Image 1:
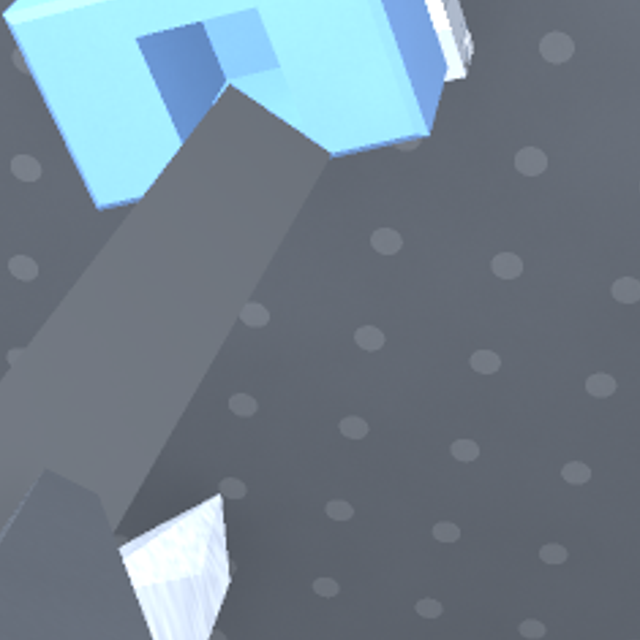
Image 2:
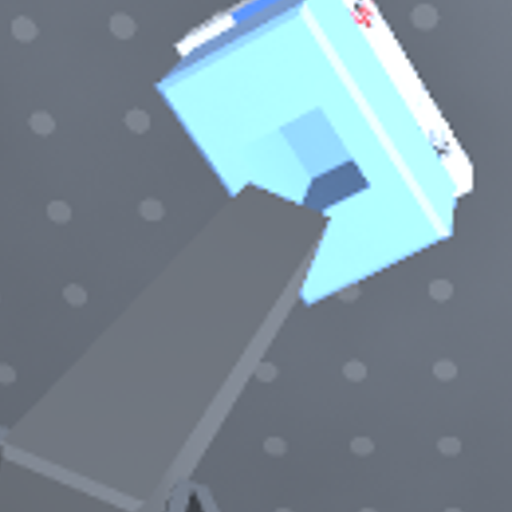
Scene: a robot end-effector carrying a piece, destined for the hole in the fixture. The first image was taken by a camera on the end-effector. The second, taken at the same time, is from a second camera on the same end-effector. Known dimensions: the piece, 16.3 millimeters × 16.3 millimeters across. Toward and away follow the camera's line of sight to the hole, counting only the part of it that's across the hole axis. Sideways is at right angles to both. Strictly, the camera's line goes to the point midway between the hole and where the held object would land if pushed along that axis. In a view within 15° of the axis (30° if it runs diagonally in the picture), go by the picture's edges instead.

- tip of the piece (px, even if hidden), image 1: [254, 155]
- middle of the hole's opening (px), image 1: [219, 80]
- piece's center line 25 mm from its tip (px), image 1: [184, 259]
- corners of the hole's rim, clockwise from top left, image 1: [134, 37], [256, 6], [302, 123], [185, 150]
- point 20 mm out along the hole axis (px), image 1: [179, 147]
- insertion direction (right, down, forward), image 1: [0.10, -0.46, 0.88]
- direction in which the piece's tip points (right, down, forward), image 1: [0.20, -0.48, 0.85]
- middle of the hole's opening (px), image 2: [304, 168]
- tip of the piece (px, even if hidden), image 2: [276, 236]
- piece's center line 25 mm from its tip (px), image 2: [233, 292]
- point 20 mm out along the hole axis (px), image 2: [282, 213]
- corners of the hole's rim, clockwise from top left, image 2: [237, 150], [319, 105], [371, 186], [289, 228]
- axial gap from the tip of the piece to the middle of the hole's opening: 11.8 mm
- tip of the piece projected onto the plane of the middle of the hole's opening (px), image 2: [289, 208]
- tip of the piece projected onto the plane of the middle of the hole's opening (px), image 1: [274, 115]
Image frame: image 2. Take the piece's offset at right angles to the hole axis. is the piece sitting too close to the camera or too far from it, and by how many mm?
too far from the camera, 9.1 mm
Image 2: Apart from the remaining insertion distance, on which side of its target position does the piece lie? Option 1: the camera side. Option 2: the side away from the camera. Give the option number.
2
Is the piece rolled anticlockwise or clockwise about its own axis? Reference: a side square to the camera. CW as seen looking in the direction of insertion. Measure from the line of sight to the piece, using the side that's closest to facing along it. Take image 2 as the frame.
anticlockwise
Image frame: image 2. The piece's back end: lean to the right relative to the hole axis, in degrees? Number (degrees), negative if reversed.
-5
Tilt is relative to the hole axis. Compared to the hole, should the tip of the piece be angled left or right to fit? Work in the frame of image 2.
Left.
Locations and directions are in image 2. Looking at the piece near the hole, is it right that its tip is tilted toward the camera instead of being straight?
No
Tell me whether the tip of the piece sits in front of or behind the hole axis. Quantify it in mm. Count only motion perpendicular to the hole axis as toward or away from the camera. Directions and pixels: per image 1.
0.8 mm behind
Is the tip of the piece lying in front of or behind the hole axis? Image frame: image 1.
behind
